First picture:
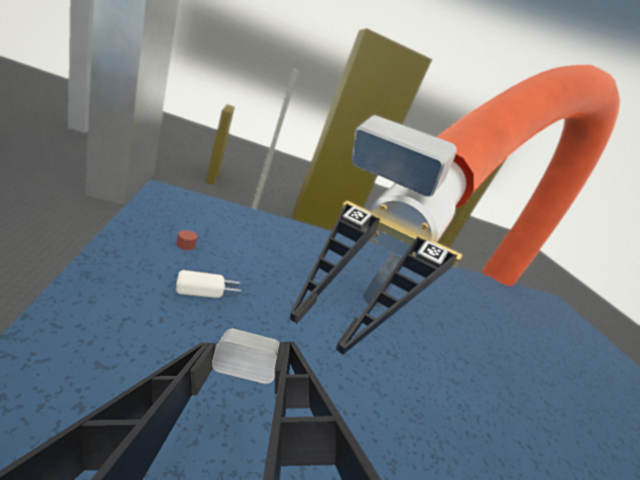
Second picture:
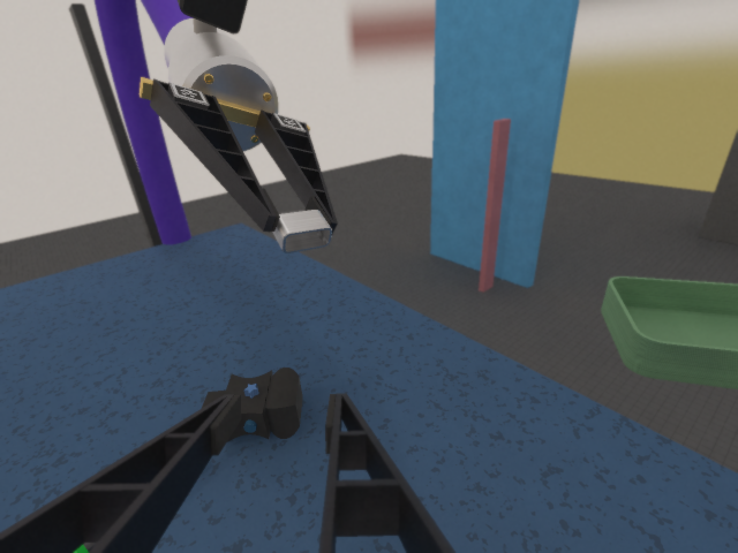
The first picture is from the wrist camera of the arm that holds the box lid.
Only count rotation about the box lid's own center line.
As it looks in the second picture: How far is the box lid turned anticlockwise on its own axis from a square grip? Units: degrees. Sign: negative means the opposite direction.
15.9

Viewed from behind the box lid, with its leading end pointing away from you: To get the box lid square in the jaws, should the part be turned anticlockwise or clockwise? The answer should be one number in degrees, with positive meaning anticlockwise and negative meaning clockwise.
15.9

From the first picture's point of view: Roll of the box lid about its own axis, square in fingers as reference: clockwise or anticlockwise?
Clockwise

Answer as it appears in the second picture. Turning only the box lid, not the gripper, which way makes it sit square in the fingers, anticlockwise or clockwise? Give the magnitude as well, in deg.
Clockwise, 15.9°

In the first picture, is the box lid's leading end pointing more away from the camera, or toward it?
Away
